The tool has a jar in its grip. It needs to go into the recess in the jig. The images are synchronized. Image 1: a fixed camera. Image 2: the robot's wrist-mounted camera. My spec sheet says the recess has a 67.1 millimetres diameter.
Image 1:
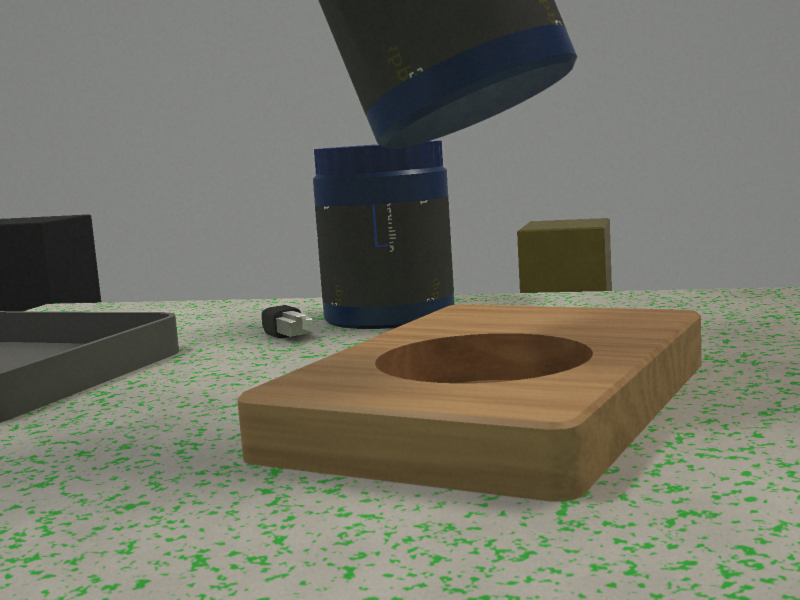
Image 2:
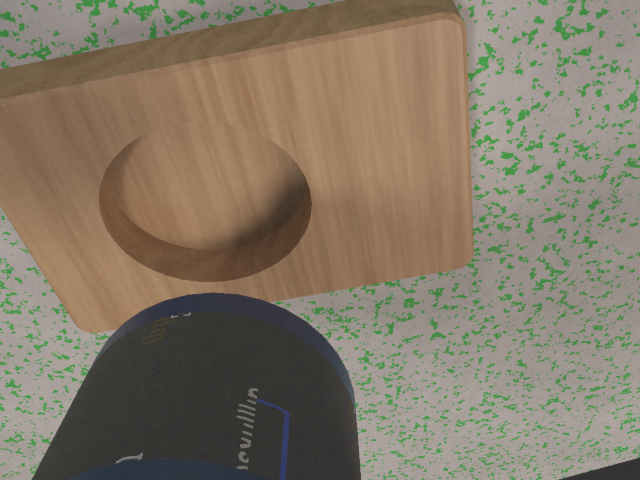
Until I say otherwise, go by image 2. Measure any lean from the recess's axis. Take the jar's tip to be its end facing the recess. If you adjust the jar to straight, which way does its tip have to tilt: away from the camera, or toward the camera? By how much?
Toward the camera, 20 degrees

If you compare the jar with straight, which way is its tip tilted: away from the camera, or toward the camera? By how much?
Away from the camera, 20 degrees

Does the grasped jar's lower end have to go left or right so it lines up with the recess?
left

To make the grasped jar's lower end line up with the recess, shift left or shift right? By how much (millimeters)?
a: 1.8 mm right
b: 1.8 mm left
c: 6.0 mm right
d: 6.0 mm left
d

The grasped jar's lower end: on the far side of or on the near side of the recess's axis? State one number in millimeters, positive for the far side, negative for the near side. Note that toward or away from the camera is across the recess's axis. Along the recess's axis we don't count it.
-1.5

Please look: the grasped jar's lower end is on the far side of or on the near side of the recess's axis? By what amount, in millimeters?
near side, 1.5 mm

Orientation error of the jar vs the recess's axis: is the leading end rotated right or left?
right

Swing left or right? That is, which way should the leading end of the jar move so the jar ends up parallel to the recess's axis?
left
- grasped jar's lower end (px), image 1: (478, 107)
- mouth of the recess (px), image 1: (482, 355)
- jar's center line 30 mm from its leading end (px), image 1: (441, 16)
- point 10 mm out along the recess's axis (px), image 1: (481, 324)
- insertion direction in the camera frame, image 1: [0.07, 0.98, 0.16]
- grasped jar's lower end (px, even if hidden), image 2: (222, 407)
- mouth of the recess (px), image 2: (207, 209)
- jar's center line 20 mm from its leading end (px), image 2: (211, 462)
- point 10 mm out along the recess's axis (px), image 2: (206, 230)
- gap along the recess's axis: 75.5 mm
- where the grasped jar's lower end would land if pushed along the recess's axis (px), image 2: (226, 206)
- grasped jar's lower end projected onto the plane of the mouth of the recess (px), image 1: (491, 351)

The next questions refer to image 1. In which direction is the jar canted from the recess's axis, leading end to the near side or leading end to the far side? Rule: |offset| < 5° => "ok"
near side

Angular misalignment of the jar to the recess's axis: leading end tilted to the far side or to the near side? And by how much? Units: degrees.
near side, 8°
